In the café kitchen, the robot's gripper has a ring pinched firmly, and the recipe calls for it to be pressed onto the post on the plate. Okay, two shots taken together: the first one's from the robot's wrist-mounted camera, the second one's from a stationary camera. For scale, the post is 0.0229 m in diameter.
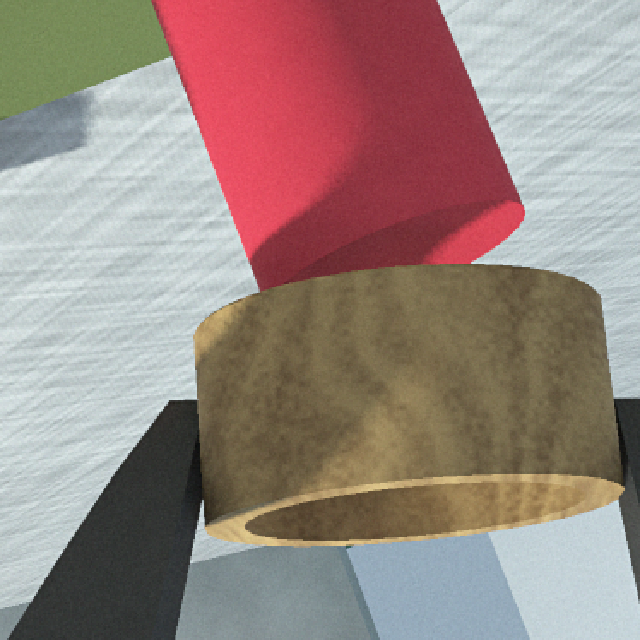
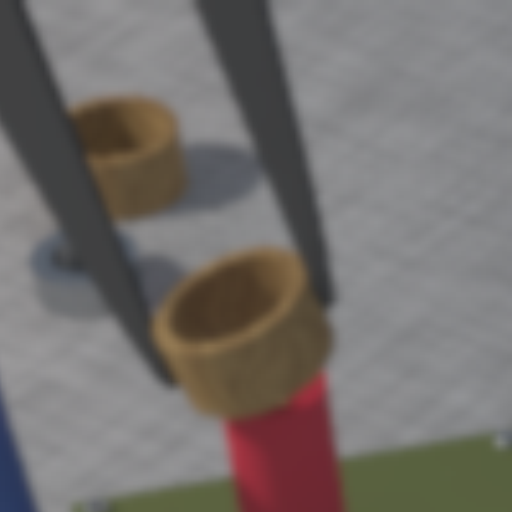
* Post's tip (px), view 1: (397, 262)
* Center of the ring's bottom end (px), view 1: (398, 321)
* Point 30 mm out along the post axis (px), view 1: (533, 605)
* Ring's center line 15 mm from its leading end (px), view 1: (415, 502)
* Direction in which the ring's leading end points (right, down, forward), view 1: [-0.09, -0.96, 0.28]
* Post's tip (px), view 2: (272, 384)
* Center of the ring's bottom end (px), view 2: (261, 365)
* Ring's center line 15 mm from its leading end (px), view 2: (230, 303)
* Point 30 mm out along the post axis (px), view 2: (251, 249)
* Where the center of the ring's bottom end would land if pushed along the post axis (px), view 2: (264, 385)
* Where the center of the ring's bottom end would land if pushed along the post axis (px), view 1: (378, 269)
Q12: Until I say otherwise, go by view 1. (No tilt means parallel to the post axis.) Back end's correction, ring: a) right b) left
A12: a
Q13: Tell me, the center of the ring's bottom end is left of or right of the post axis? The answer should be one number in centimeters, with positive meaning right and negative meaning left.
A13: -0.17
